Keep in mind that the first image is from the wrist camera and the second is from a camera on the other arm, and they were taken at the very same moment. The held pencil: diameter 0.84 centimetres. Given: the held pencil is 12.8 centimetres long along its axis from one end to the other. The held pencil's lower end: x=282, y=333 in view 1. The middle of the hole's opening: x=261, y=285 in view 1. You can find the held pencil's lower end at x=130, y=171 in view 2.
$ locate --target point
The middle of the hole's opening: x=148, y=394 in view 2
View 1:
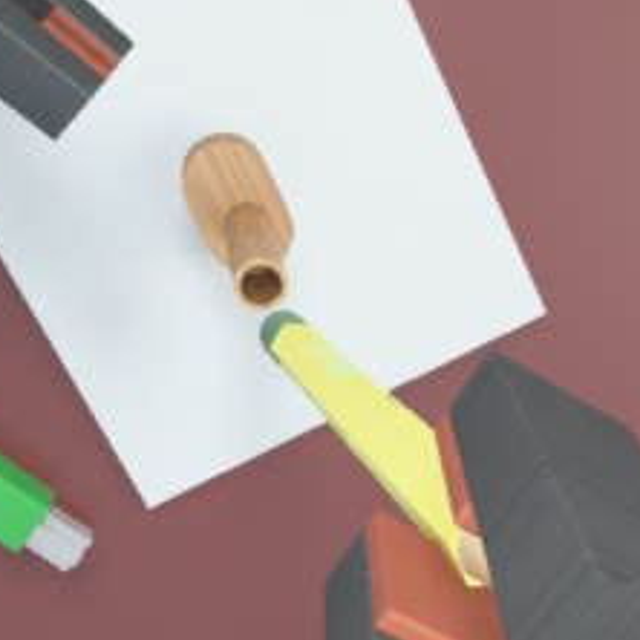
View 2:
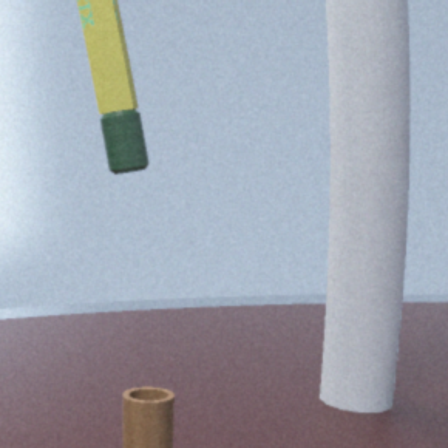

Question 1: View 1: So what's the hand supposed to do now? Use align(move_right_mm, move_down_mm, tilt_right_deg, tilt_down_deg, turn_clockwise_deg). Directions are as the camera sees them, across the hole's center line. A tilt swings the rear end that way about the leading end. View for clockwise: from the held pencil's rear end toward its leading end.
align(-0.9, 4.5, -6, 7, 0)
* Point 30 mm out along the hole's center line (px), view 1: x=270, y=326
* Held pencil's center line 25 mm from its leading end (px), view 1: x=310, y=361
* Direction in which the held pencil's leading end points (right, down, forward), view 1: [-0.20, -0.18, 0.96]
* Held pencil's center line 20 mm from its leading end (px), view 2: x=112, y=77
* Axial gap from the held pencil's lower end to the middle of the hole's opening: 4.88 cm
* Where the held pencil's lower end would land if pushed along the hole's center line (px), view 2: x=132, y=398
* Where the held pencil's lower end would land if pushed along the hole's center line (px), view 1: x=264, y=264
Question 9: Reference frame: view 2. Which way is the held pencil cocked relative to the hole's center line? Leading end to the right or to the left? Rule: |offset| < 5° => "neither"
Right
